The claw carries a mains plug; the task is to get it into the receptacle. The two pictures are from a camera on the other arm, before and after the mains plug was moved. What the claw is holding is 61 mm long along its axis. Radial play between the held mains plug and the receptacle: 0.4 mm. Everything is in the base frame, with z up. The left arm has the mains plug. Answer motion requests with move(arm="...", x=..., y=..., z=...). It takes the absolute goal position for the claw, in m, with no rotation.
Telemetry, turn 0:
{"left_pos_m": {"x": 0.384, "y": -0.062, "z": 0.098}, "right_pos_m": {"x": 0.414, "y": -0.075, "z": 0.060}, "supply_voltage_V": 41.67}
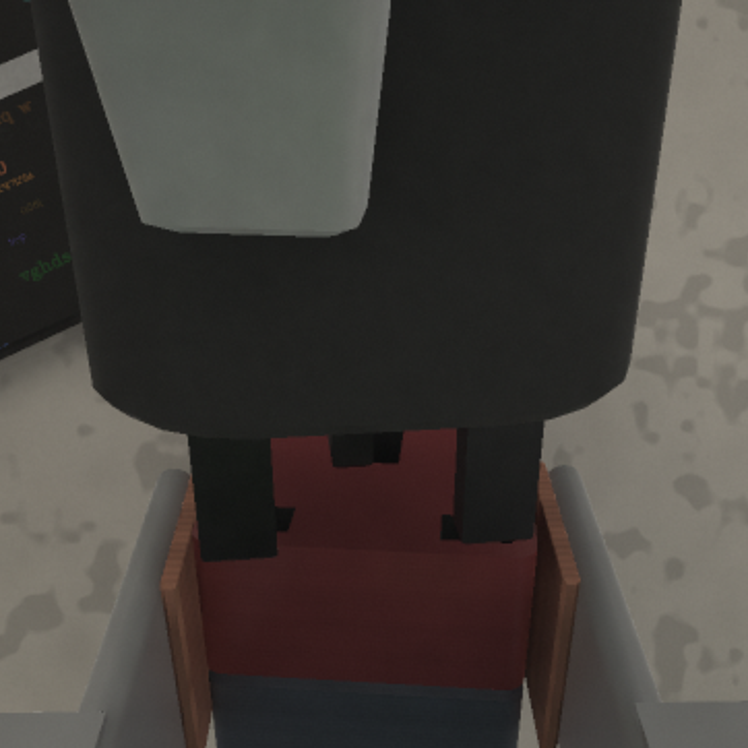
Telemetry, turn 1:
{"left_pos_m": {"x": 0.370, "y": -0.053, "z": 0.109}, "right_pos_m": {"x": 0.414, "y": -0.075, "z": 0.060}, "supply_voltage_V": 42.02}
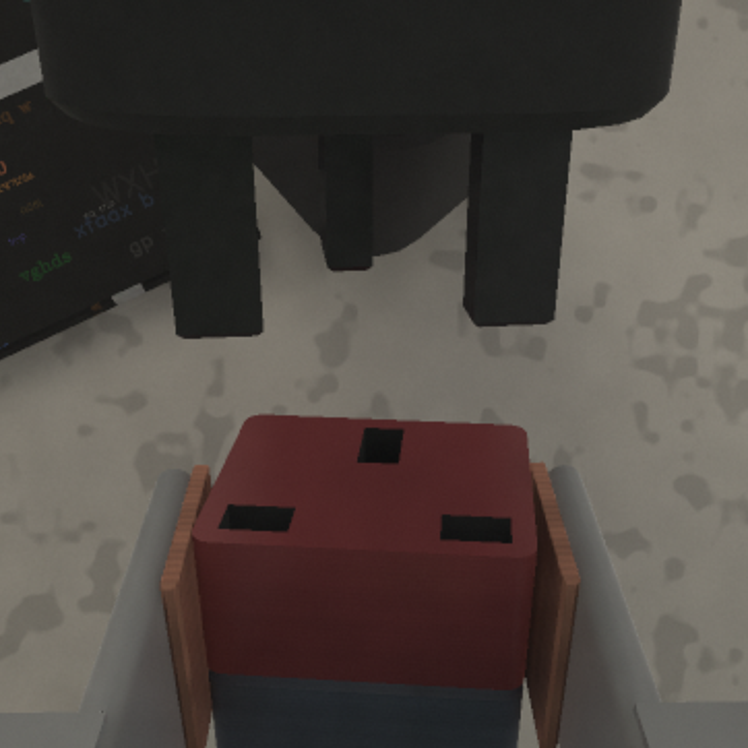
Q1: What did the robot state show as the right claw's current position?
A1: {"x": 0.414, "y": -0.075, "z": 0.060}
